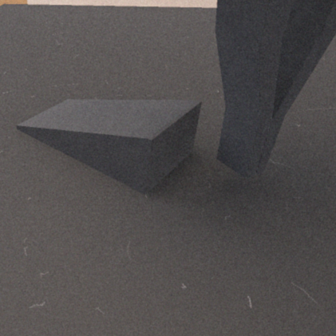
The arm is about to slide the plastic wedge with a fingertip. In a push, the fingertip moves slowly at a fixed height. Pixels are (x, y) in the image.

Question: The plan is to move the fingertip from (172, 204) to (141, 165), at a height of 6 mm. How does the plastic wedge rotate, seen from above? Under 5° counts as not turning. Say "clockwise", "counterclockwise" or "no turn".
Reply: no turn
